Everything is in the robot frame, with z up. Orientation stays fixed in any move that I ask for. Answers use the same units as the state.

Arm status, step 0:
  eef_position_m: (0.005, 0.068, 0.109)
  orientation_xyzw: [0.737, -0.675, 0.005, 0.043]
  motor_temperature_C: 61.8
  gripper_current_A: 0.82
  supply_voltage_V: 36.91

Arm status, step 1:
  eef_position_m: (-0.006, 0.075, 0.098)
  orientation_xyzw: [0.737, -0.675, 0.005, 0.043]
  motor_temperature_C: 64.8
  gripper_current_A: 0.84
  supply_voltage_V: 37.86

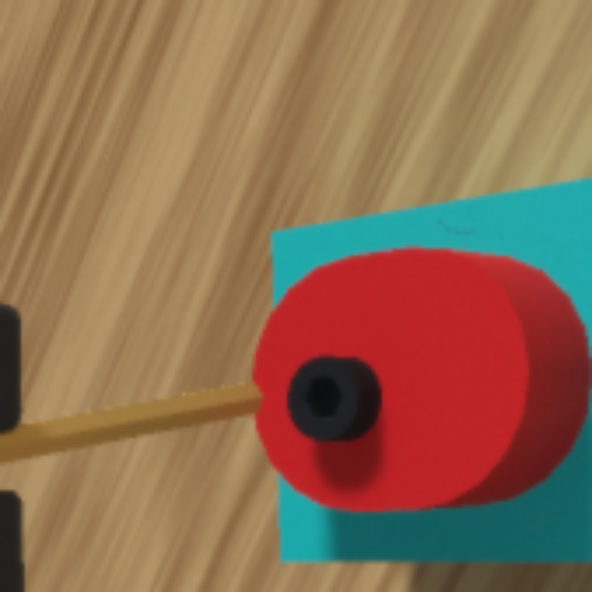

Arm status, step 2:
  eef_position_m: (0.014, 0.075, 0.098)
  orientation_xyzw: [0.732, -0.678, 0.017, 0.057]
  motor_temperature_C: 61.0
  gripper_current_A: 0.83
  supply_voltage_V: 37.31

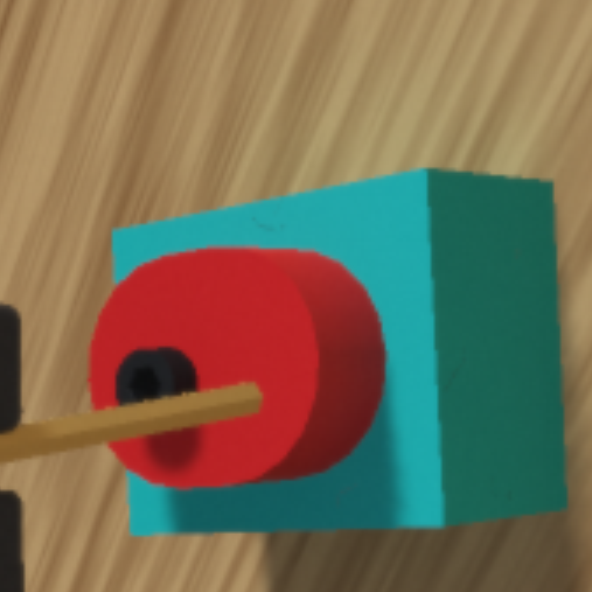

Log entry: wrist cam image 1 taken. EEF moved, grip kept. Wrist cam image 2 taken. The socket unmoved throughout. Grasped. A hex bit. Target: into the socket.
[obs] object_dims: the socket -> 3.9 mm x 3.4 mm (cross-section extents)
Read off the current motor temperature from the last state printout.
61.0 C

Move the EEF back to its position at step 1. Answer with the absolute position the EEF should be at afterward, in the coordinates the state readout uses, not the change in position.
(-0.006, 0.075, 0.098)

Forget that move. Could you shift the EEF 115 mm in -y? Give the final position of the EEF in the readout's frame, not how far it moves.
(0.014, -0.040, 0.098)
